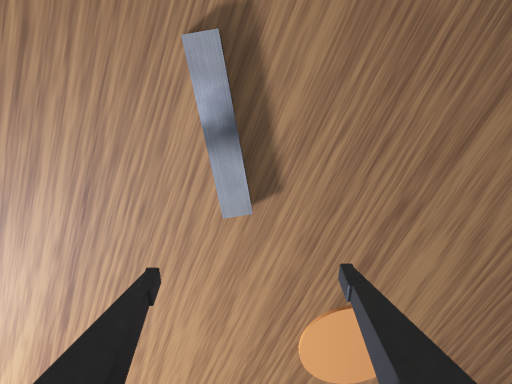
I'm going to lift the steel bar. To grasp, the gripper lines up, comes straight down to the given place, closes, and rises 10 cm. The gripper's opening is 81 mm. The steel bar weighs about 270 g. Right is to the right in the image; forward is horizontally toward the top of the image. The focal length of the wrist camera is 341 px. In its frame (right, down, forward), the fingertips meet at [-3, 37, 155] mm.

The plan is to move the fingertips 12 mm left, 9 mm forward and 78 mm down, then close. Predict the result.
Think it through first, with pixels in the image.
Open fingertips: [168, 187] and [293, 185]
Their height above the table: 22 mm
Way in: clear.
Between the pads: nothing. They close 9 mm short of it.
Answer: The fingers miss it, and close on air.
